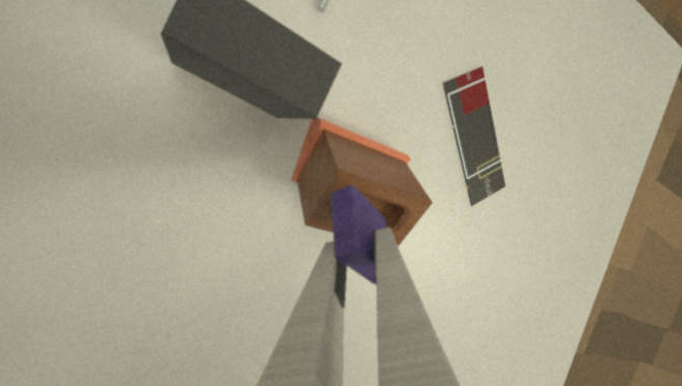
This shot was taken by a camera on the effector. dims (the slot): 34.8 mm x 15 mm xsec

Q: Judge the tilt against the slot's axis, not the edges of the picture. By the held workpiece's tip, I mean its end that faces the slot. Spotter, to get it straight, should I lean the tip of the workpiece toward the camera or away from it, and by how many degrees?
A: Away from the camera, 12°

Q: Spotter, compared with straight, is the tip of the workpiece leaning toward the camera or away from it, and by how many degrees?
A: Toward the camera, 12°

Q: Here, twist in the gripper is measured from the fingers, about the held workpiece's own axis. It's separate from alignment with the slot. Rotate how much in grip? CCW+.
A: -13°

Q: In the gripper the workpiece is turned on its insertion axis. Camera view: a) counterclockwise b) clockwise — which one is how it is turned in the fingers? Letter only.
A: a

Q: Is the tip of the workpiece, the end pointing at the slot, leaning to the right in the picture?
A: Yes

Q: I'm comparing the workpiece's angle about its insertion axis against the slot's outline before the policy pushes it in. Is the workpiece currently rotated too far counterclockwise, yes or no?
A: No.

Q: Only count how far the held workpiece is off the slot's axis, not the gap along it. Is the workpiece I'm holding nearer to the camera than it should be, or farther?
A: It's nearer than it should be.

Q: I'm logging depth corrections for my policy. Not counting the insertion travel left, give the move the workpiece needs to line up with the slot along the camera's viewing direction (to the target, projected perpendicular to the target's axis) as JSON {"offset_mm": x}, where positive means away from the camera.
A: {"offset_mm": 16}

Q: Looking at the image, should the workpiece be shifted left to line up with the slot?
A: No

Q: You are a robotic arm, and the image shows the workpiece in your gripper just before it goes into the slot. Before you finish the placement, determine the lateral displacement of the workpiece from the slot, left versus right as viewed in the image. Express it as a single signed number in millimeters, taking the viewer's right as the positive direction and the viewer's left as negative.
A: -3 mm

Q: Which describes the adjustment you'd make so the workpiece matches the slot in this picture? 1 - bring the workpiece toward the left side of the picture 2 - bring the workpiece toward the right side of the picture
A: 2
